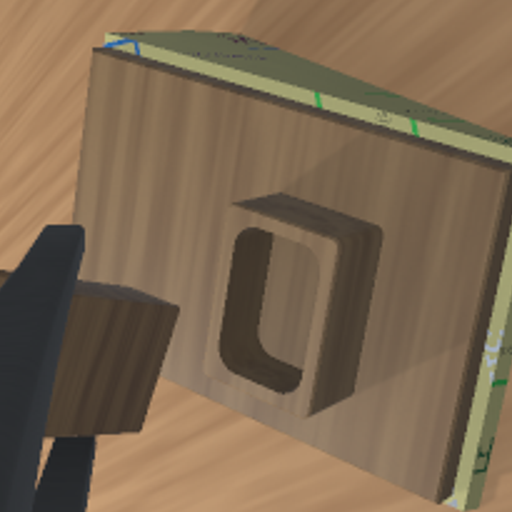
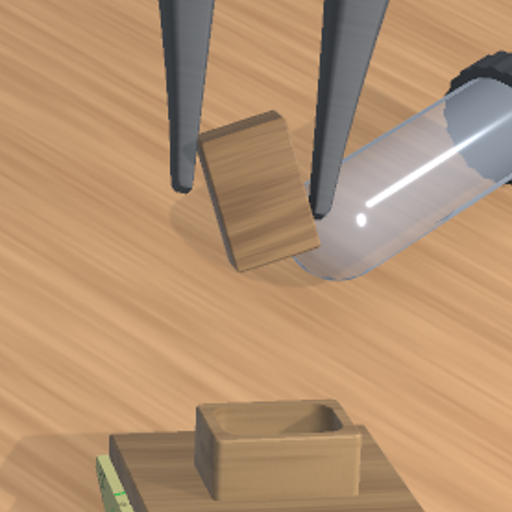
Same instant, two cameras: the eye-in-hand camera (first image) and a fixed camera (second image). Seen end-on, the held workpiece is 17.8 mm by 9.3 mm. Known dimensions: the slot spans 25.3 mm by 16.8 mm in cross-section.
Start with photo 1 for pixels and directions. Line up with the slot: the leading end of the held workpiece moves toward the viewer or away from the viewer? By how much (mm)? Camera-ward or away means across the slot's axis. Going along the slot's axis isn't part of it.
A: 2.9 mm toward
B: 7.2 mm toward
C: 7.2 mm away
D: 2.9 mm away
D

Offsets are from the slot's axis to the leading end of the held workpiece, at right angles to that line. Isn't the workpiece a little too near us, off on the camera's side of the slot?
Yes

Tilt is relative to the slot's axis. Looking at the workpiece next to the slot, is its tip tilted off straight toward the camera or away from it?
Its tip is tilted off away from the camera.

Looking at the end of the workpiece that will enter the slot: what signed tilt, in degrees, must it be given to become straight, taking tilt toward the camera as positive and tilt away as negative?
13°

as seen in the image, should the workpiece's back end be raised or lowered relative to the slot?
it should be lowered.

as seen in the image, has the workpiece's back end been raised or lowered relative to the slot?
it's been raised.
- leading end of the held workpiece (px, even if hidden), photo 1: (135, 359)
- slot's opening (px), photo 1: (267, 310)
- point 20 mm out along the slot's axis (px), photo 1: (189, 338)
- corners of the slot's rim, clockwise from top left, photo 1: (237, 220), (324, 251), (297, 401), (215, 365)
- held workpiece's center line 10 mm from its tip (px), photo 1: (93, 357)
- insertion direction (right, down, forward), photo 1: [0.56, -0.13, 0.82]
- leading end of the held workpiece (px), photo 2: (275, 255)
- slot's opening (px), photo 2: (277, 419)
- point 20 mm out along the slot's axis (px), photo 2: (281, 328)
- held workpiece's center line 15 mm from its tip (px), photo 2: (256, 187)
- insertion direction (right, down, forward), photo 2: [0.00, 0.94, 0.33]
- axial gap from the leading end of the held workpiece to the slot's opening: 34.9 mm
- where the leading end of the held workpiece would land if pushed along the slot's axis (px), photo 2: (268, 415)
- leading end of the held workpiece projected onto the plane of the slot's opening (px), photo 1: (281, 307)
